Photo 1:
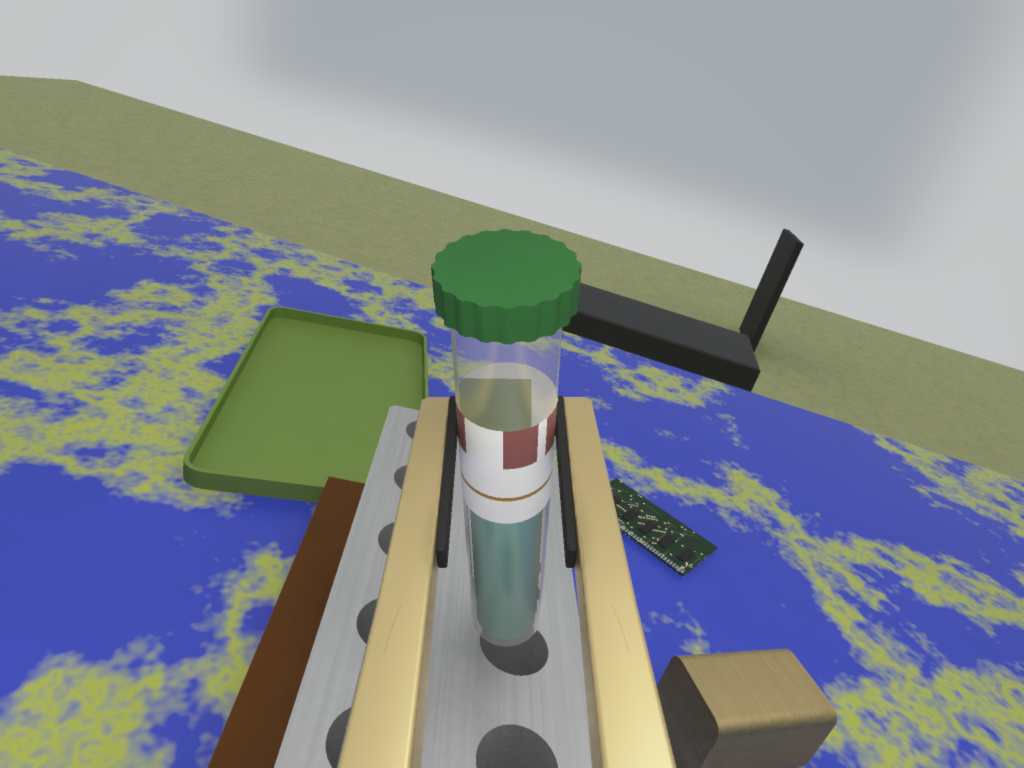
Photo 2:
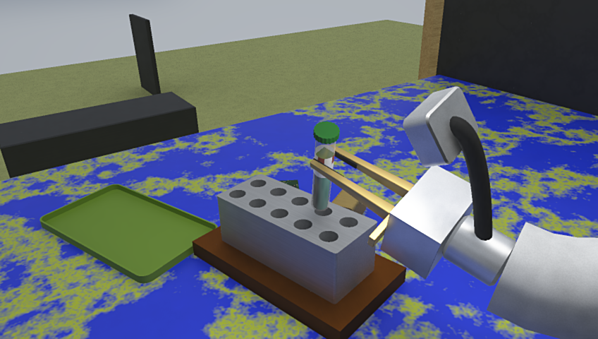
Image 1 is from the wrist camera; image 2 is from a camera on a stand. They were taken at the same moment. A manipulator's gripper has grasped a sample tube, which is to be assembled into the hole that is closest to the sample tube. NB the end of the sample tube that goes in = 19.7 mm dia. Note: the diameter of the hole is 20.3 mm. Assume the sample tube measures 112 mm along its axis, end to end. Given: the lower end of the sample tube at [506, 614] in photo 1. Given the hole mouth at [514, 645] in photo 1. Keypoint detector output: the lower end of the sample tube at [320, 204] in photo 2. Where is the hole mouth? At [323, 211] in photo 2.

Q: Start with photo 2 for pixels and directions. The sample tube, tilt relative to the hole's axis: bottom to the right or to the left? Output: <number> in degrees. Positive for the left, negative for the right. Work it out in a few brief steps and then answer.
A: Bottom at [320, 204]
50 mm back along its center line: [322, 174]
If it were straight, that would be at [320, 164]
The difference has a component of 2.7 px to the right
At about 0.96 px/mm, that's 2.7 / 0.96 = 2.8 mm
Its back end leans asin(2.8 / 50) = 3° that way, so its bottom points to the left
=> +3
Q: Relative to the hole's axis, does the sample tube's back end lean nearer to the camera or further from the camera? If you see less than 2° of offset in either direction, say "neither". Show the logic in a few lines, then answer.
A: If it were straight, the sample tube would be seen about 59° from end-on
It's seen about 39° from end-on
Its back end leans 59 - 39 = 20° nearer to the camera, so its bottom points further from the camera
=> nearer
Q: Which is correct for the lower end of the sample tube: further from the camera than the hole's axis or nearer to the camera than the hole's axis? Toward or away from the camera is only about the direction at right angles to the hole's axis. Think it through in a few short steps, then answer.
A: Photo 2: bottom at [320, 204], hole at [323, 211]
Photo 1: bottom at [506, 614], hole at [514, 645]
Let g be the gap along the axis, d the offset away from photo 2's camera, and s the offset to the right in photo 2
s ≈ -3.6 mm
In photo 2 it looks 7.1 mm out along the axis: 0.85 g + 0.52 d = 7.1
In photo 1 it looks -4.9 mm across the axis (right is positive): 0.56 d + 0.83 s = -4.9
Solving: g = 10.4 mm, d = -3.4 mm
=> nearer
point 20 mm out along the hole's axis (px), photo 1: [532, 594]
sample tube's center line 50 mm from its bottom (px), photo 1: [506, 502]
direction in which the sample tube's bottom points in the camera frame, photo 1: [0.00, 0.75, 0.66]
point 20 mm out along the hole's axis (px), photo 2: [323, 195]
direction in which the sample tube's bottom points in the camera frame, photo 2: [-0.02, 0.68, 0.73]
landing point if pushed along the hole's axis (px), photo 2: [320, 212]
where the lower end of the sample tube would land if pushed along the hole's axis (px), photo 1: [497, 640]
